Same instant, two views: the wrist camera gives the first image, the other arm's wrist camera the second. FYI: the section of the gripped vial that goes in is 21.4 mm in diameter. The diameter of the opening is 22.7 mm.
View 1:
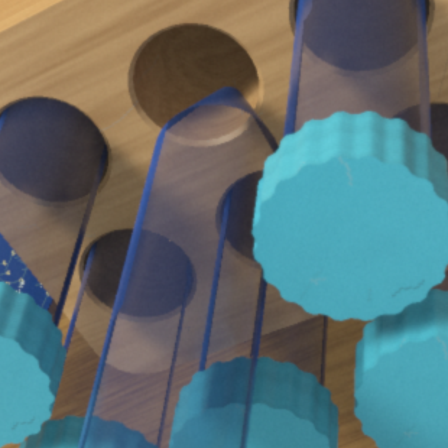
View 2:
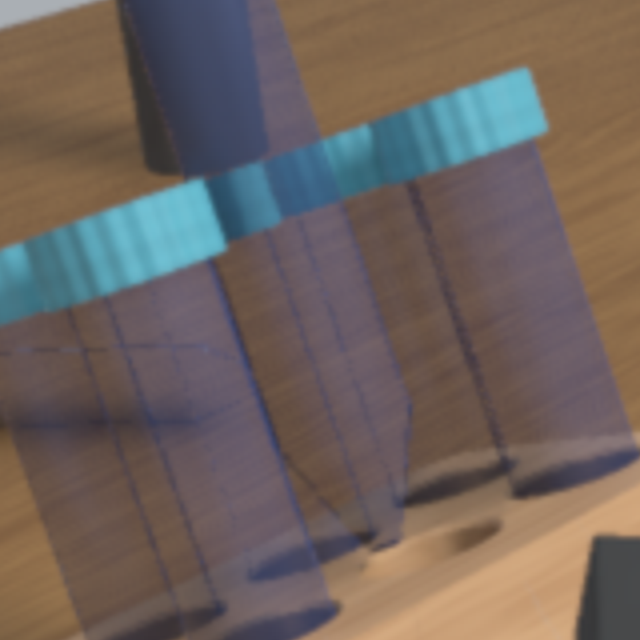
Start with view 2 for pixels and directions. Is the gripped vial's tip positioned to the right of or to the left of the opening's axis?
Left
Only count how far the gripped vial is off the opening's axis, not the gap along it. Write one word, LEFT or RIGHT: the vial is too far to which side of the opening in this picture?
LEFT
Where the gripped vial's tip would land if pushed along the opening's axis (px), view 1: (230, 93)
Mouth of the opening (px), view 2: (428, 547)
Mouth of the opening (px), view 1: (195, 87)
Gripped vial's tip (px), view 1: (229, 100)
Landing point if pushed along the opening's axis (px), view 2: (390, 561)
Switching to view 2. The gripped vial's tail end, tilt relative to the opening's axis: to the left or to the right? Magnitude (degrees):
0 degrees
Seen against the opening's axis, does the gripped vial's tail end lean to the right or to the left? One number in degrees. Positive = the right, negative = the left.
0
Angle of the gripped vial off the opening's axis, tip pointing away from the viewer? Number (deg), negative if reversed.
0
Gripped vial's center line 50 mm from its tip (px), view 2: (278, 235)
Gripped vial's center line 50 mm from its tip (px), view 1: (195, 278)
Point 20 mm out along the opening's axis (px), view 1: (182, 149)
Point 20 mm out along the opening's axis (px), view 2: (386, 425)
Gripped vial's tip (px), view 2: (385, 546)
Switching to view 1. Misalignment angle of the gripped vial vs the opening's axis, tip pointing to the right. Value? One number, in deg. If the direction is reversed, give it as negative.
0
